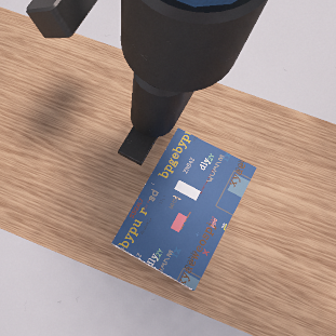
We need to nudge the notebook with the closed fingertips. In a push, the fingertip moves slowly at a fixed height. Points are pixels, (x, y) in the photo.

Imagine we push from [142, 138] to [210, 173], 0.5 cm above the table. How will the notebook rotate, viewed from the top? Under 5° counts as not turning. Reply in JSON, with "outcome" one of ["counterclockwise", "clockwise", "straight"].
{"outcome": "clockwise"}
